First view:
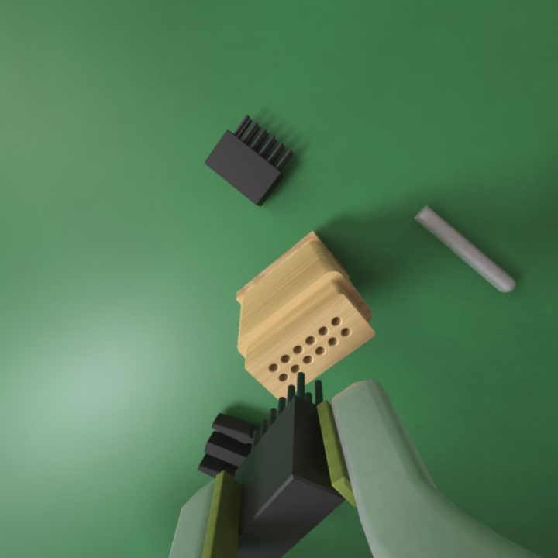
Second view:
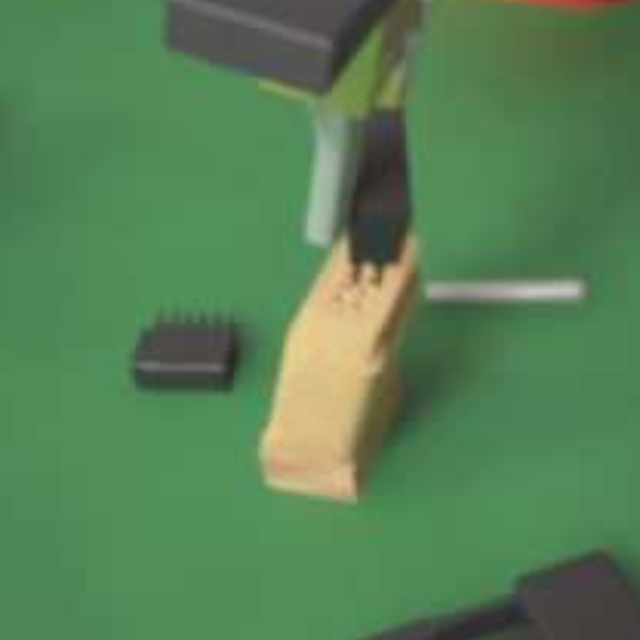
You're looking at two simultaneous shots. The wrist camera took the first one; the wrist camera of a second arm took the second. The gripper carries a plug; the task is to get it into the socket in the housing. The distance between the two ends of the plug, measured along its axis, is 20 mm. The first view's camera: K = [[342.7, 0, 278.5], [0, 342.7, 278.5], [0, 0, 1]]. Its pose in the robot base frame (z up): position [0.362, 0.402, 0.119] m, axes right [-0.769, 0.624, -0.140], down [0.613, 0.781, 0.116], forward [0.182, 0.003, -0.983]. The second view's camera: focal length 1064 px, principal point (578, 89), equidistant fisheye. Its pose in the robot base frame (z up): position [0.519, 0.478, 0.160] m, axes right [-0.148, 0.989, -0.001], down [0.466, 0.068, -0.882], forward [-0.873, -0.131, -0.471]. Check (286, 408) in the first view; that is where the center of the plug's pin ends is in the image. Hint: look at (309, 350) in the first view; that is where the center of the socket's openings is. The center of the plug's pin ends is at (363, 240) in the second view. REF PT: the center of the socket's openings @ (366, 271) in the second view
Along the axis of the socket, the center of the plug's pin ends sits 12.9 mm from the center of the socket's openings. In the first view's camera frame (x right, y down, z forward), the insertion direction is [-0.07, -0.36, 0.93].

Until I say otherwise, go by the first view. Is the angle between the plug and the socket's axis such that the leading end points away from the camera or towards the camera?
towards

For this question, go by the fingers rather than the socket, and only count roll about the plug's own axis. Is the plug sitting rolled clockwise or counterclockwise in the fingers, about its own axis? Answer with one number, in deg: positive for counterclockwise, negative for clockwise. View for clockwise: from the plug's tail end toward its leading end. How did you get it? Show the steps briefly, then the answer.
Across its leading end, its midline runs from (274, 403) to (297, 413)
Square in the fingers, that would run from (277, 401) to (294, 416)
So it's rolled about 23° counterclockwise
Final answer: +23

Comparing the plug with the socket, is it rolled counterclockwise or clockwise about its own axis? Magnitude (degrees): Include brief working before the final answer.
Across its leading end, its midline runs from (274, 403) to (297, 413)
Matched to the socket, that would run from (277, 401) to (294, 416)
So it's rolled about 23° counterclockwise
Final answer: 23° counterclockwise

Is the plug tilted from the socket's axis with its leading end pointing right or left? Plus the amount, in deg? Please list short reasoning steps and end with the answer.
Leading end at (286, 408)
20 mm back along its center line: (279, 525)
If it were straight, that would be at (298, 515)
The difference has a component of 22.1 px left
At about 7.42 px/mm, that's 22.1 / 7.42 = 3.0 mm
Its tail end leans asin(3.0 / 20) = 9° that way, so its leading end points right
Final answer: 9° right

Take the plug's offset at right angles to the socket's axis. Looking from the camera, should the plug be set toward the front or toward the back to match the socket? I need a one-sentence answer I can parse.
It should be set toward the front.

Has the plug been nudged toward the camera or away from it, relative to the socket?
Away from it
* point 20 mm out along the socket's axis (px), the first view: (327, 417)
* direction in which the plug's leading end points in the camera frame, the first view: [0.07, -0.46, 0.89]
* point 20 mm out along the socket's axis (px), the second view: (390, 184)
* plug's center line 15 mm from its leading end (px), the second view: (377, 179)
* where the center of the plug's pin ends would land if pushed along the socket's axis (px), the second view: (349, 295)
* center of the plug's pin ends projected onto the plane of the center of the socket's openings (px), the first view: (281, 367)
